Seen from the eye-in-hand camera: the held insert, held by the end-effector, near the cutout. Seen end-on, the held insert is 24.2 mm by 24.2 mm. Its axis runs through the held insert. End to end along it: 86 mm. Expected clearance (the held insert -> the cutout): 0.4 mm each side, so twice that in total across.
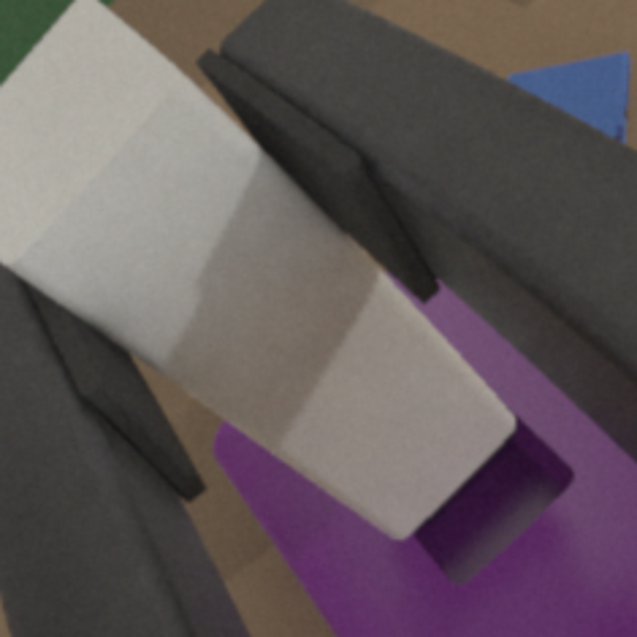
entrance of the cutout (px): (476, 486)
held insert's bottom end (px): (416, 433)
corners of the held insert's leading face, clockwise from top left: (429, 327), (520, 423), (397, 545), (319, 440)
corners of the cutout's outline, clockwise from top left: (377, 493), (489, 389), (580, 475), (457, 590)
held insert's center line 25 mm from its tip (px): (342, 367)
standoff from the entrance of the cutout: 17.7 mm
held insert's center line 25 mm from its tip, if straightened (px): (354, 340)
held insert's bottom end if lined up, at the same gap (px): (443, 431)
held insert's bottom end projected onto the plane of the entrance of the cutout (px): (450, 487)
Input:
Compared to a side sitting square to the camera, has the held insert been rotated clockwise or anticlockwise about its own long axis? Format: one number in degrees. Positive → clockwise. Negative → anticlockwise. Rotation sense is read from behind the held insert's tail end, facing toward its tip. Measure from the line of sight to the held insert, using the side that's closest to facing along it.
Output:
6.1
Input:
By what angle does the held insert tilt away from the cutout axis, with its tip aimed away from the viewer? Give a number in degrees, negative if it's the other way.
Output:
5.2
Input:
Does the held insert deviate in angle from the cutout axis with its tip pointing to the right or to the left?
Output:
right
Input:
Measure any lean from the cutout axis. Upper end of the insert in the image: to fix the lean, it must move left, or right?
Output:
right
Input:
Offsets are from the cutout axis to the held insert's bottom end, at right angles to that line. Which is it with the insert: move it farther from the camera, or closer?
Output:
Move it closer to the camera, 2.8 mm.
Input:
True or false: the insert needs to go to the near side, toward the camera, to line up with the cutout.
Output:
True
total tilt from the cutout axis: 9.1°
